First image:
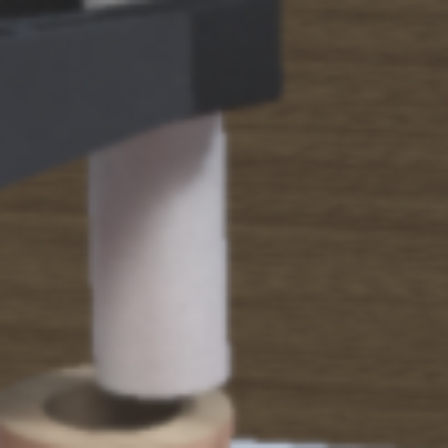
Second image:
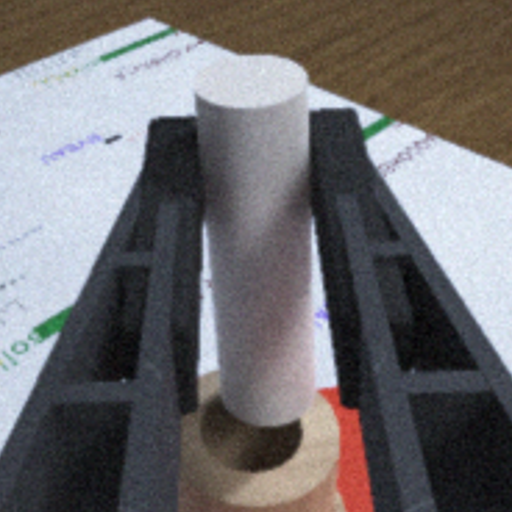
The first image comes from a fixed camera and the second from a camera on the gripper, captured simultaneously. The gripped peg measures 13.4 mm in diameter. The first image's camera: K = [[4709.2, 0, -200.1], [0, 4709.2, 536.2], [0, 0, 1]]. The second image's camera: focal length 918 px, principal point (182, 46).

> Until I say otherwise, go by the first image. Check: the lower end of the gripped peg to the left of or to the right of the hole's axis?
Right

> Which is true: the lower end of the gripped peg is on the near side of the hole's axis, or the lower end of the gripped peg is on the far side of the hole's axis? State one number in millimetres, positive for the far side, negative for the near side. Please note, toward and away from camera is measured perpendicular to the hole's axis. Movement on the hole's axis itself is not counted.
1

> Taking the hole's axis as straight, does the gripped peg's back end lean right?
No

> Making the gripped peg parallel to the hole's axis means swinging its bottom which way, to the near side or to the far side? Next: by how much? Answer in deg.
3 degrees to the far side

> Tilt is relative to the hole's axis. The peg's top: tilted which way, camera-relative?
Away from the camera.
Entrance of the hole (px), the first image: (112, 407)
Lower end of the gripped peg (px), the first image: (161, 376)
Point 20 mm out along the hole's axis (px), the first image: (113, 220)
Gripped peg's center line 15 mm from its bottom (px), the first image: (157, 233)
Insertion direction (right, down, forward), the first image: [0.02, 0.92, 0.39]
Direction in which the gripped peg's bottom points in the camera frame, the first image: [0.05, 0.94, 0.34]
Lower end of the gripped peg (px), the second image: (267, 388)
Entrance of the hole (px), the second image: (251, 429)
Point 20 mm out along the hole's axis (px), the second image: (253, 317)
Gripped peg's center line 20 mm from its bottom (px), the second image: (261, 275)
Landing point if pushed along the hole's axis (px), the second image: (267, 404)
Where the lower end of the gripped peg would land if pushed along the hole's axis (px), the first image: (161, 406)

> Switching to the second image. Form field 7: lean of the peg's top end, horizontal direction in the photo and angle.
Left, 4°
